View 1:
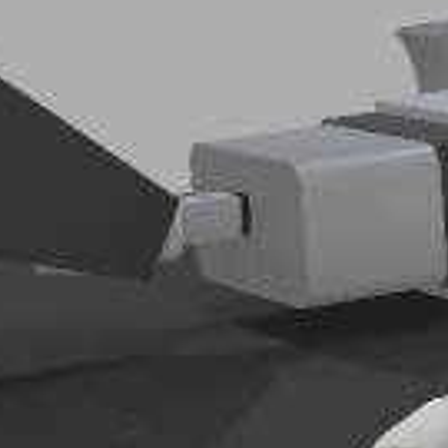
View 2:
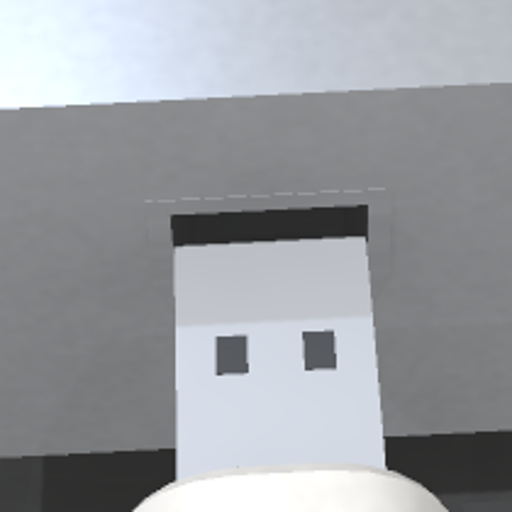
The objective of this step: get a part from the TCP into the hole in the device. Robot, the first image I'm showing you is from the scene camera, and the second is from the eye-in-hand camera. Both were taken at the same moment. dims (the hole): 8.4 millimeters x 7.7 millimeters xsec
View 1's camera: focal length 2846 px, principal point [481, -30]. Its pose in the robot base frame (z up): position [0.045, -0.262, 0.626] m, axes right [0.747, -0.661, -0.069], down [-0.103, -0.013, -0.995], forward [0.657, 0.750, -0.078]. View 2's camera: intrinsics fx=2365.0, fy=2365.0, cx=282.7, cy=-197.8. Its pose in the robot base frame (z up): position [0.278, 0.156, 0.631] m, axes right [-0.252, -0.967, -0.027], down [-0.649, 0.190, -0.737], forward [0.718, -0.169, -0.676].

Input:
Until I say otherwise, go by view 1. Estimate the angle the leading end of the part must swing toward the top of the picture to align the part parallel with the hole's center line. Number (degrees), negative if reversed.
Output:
0.0
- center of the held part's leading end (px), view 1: [233, 214]
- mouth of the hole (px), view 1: [240, 213]
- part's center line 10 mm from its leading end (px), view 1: [180, 222]
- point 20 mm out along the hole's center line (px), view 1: [135, 229]
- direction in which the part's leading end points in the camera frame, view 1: [0.87, -0.10, 0.49]
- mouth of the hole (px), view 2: [271, 264]
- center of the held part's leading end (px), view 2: [272, 289]
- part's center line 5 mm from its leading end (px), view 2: [277, 389]
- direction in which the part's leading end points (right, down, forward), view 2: [-0.04, -0.67, 0.74]
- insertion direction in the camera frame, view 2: [-0.04, -0.67, 0.74]
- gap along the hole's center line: 0.0015 m
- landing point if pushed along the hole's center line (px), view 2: [271, 261]
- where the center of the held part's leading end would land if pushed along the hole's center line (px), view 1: [240, 212]
